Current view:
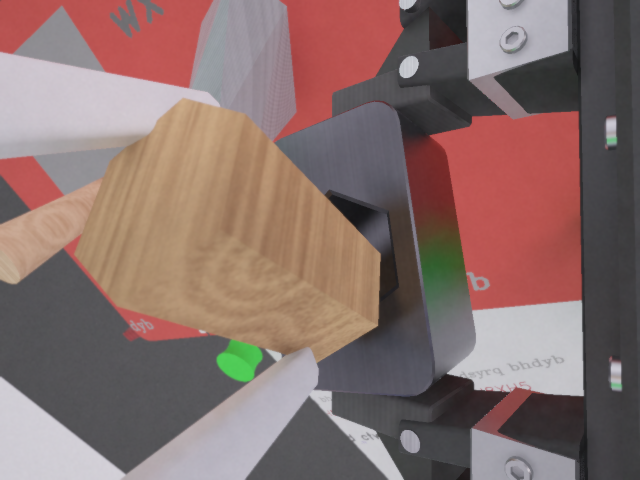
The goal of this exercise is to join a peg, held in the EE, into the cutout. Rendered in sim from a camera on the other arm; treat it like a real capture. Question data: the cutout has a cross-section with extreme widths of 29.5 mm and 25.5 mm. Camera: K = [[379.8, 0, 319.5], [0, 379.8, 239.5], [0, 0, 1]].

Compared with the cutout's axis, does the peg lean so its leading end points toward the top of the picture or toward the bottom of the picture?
down

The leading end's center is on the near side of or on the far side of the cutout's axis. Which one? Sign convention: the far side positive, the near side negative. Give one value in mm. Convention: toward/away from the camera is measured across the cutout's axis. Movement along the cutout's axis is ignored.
0.9

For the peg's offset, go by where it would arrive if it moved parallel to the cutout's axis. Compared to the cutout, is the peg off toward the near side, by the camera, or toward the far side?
Toward the far side, 0.9 mm.

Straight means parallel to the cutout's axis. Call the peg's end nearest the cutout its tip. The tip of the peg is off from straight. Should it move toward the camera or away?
toward

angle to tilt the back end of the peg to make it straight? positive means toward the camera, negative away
-6°

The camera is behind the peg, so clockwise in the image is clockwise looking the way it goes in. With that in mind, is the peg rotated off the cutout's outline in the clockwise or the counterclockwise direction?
It's rotated off in the clockwise direction.

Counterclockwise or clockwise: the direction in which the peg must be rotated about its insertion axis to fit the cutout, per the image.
counterclockwise

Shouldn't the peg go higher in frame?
Yes

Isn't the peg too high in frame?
No

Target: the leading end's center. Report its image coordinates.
(322, 291)

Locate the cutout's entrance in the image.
(337, 257)

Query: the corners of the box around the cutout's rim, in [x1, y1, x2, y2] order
[291, 196, 393, 320]

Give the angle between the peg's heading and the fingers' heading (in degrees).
40°

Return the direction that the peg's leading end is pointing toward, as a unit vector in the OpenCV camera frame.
[0.48, 0.39, 0.79]

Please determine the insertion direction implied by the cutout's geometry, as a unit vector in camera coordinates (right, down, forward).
[0.57, 0.05, 0.82]

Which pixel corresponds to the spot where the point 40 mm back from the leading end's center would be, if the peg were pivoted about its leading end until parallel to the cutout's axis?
(143, 312)

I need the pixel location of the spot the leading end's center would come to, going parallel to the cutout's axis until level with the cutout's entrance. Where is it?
(335, 290)
